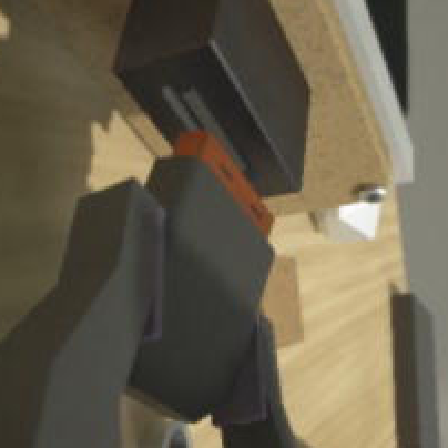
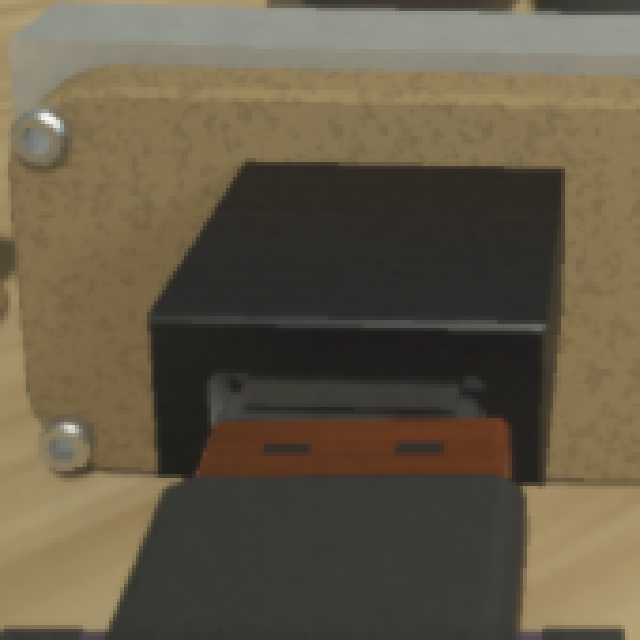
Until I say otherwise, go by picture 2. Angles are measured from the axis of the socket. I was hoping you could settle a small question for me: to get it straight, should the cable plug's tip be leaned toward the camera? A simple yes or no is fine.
No
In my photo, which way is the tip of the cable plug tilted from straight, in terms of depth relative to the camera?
Toward the camera
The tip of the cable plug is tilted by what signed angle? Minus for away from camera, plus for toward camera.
+10°
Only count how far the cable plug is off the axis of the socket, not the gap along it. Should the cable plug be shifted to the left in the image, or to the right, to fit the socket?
It should be shifted to the left.
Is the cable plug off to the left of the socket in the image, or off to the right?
It's off to the right.
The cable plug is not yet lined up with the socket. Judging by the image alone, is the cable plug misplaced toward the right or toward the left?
Toward the right
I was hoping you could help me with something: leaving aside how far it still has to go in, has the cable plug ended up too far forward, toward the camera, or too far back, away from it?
forward
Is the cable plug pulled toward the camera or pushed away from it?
pulled
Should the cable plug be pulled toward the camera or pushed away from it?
pushed
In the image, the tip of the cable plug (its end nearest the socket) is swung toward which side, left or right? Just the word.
left
